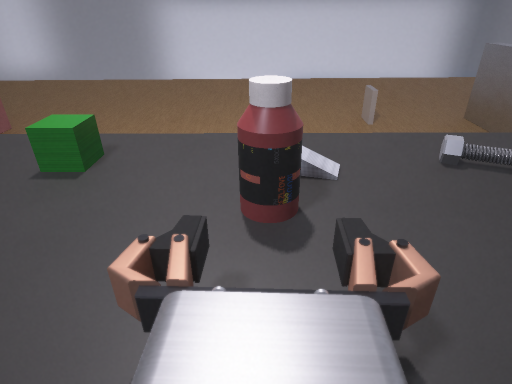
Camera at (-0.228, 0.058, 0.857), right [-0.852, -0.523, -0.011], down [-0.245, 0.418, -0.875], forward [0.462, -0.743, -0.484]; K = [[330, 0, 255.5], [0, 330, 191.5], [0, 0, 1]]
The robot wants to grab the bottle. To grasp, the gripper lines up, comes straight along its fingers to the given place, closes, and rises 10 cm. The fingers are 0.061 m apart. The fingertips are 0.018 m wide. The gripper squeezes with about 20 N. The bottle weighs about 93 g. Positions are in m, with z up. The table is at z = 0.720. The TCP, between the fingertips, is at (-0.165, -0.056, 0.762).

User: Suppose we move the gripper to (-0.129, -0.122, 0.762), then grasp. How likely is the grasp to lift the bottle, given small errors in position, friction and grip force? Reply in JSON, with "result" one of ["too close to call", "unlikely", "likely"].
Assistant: {"result": "unlikely"}

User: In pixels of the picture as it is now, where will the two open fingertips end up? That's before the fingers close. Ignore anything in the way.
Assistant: (227, 167) and (316, 168)
